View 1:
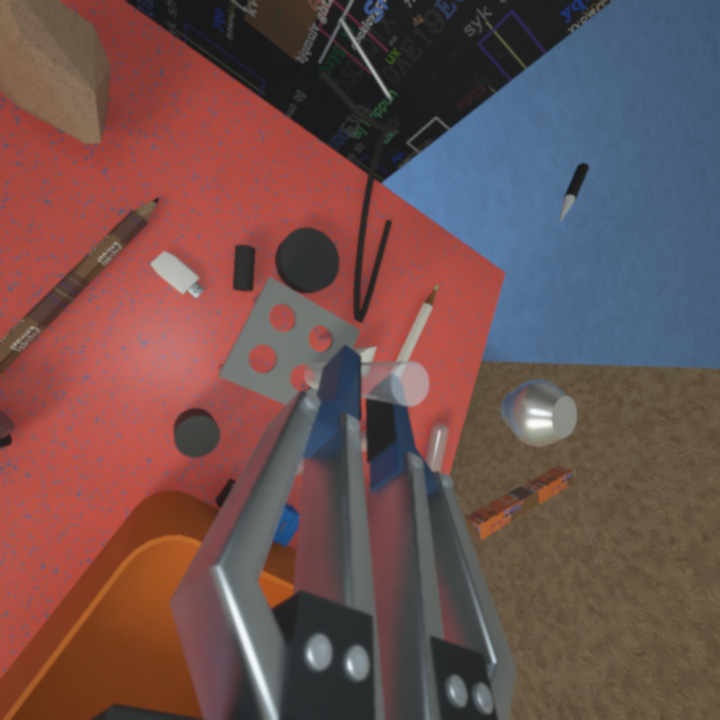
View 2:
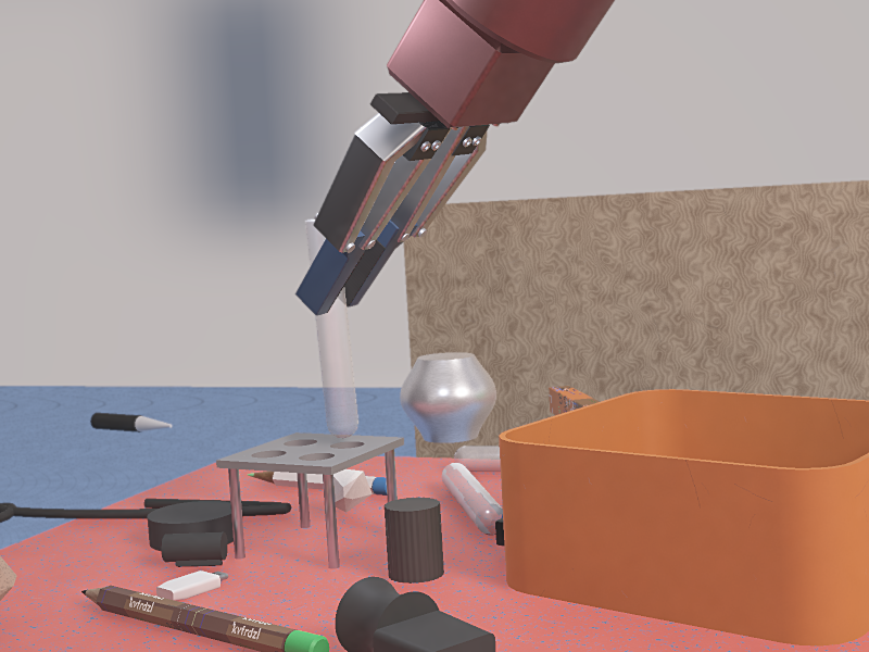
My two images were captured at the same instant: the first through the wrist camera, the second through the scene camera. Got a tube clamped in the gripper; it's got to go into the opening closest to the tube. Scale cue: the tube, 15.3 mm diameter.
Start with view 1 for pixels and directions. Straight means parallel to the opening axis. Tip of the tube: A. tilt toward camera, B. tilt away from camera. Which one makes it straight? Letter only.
A
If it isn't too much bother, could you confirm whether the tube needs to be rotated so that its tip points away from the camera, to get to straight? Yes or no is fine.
No
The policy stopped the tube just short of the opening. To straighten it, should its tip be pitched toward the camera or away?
Its tip should be pitched toward the camera.
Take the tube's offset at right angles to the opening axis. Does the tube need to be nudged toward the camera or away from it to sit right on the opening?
Toward it
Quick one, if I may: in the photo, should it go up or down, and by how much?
Down, 2.9 mm
